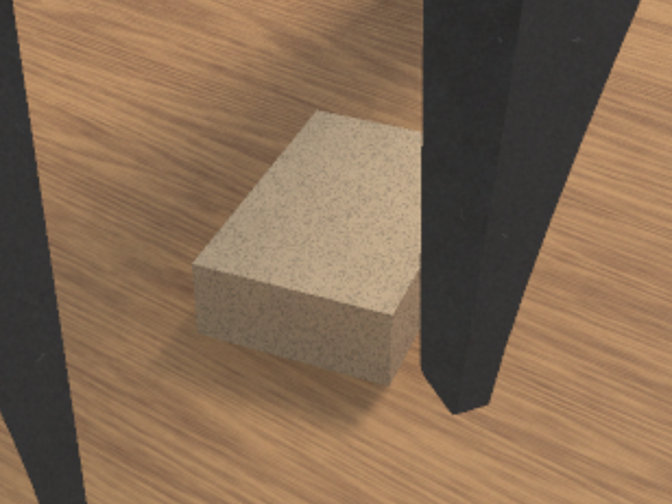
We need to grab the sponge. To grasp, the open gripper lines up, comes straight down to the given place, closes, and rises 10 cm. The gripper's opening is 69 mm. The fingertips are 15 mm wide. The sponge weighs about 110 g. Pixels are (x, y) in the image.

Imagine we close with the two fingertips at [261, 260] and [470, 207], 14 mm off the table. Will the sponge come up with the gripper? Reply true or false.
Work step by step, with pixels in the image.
Way in: a finger hits the sponge at [250, 245].
Answer: false
